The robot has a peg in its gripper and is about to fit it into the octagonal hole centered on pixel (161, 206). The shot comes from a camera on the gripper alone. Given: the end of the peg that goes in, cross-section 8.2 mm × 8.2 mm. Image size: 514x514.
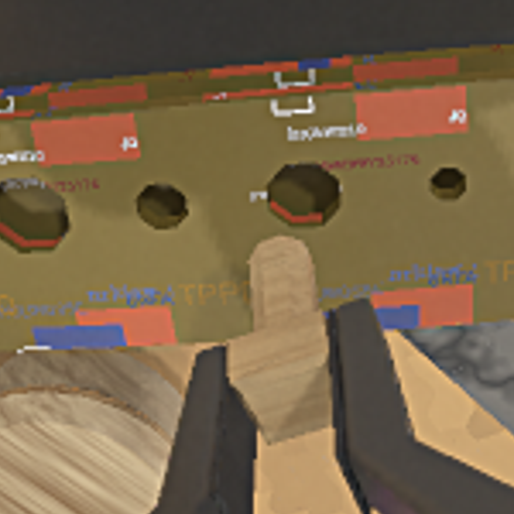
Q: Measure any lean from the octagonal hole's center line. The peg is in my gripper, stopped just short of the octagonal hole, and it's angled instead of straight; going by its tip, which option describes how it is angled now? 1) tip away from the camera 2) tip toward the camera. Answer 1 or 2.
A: 2
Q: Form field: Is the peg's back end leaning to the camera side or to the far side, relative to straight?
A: The back end leans 5.6° to the far side.
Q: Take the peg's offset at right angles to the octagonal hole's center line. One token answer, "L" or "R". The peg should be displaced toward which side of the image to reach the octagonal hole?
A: L
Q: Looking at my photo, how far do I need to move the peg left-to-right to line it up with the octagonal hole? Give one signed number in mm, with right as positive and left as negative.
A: -19.2 mm
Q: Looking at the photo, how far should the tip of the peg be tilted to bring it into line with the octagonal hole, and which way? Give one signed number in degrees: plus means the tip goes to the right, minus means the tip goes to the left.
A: 7.7°
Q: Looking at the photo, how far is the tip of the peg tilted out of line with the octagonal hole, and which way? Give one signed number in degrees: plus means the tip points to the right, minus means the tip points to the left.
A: -7.7°
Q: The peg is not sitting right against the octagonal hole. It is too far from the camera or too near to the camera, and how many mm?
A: Too near to the camera, by 9.1 mm.
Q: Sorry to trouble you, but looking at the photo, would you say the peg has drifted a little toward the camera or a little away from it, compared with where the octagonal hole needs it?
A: toward
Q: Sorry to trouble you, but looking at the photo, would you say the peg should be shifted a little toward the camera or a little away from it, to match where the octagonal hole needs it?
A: away
